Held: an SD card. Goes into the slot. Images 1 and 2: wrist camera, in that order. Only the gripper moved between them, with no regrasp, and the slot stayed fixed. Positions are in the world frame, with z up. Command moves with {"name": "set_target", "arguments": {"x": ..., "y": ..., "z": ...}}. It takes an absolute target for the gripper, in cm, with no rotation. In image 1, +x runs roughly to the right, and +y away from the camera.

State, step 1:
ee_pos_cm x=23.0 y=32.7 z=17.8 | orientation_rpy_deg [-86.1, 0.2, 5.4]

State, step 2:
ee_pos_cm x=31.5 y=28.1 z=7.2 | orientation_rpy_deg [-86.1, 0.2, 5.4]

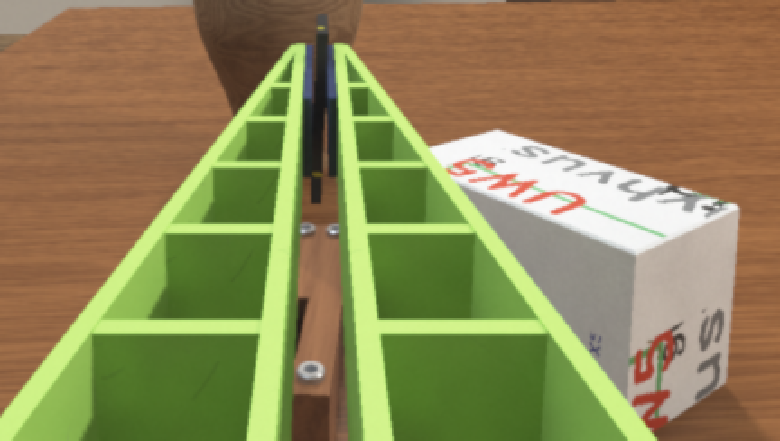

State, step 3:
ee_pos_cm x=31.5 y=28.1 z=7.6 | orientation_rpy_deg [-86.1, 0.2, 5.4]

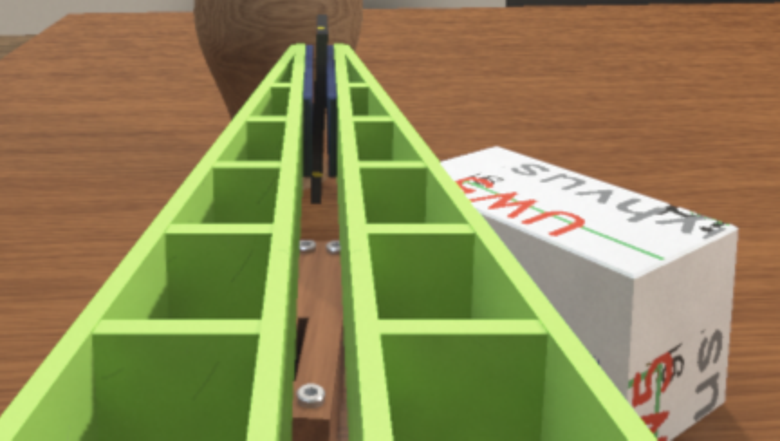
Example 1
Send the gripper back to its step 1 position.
{"name": "set_target", "arguments": {"x": 23.0, "y": 32.7, "z": 17.8}}

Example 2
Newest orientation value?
[-86.1, 0.2, 5.4]
